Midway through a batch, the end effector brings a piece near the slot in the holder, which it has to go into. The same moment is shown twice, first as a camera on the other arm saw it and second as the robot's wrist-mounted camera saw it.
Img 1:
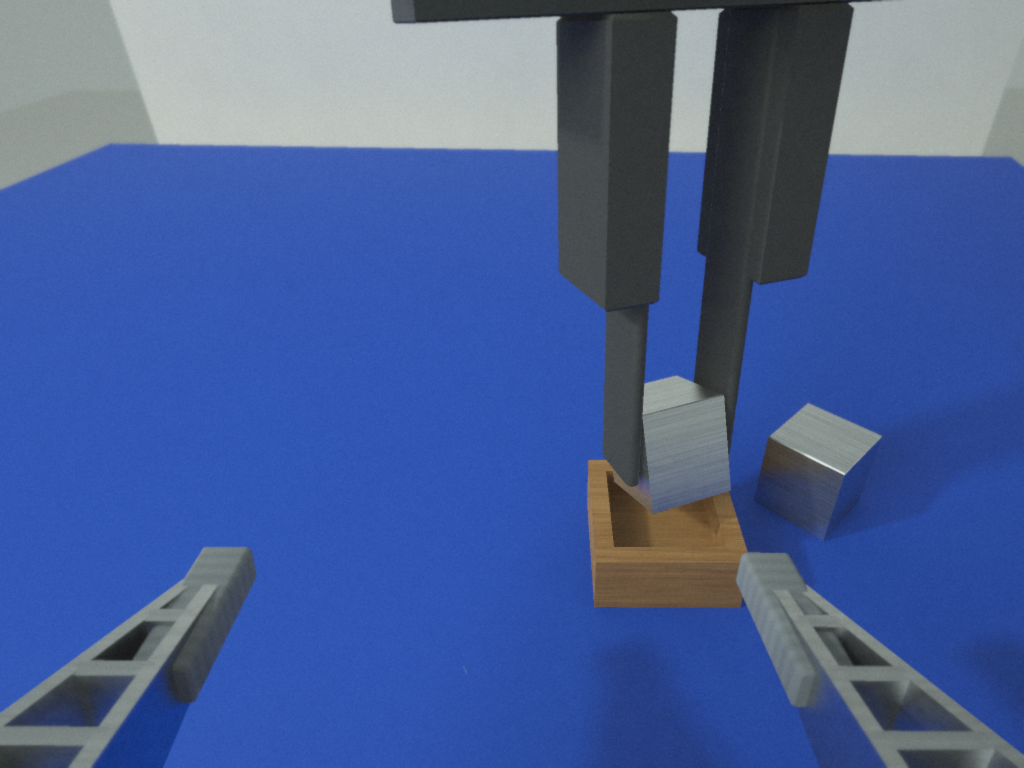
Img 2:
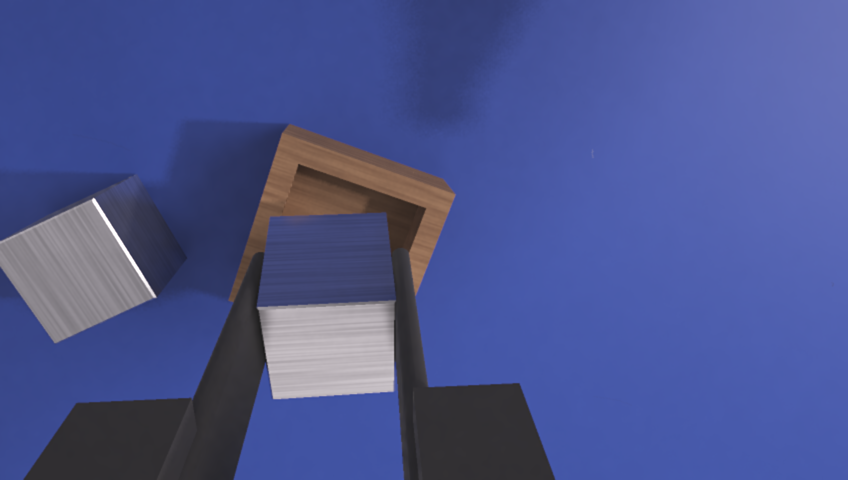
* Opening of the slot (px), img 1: (662, 506)
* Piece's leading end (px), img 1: (670, 486)
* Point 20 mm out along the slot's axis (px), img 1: (667, 457)
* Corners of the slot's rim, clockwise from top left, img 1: (606, 471), (705, 470), (726, 547), (613, 547)
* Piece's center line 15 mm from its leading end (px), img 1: (665, 440)
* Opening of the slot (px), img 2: (341, 247)
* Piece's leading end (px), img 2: (331, 258)
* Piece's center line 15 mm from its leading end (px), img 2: (331, 302)
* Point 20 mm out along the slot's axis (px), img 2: (341, 275)
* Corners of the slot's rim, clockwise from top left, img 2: (298, 163), (426, 208), (381, 324), (257, 287)
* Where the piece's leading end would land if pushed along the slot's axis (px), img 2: (332, 249)
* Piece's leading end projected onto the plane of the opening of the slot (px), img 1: (668, 503)
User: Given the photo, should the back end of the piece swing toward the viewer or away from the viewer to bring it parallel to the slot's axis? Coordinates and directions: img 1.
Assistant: Toward
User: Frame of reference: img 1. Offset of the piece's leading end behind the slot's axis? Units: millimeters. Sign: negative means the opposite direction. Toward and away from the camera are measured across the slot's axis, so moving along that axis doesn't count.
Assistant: 1.7
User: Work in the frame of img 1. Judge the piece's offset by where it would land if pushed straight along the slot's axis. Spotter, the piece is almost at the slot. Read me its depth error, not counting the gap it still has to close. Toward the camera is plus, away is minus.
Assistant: -1.7 mm
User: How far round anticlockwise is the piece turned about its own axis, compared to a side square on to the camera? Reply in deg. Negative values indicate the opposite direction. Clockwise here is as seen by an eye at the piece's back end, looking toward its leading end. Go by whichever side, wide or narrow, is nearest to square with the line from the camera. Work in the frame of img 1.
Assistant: 27
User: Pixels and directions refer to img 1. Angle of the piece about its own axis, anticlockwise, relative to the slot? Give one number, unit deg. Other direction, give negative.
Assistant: 21
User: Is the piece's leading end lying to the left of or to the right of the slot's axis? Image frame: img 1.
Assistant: Right
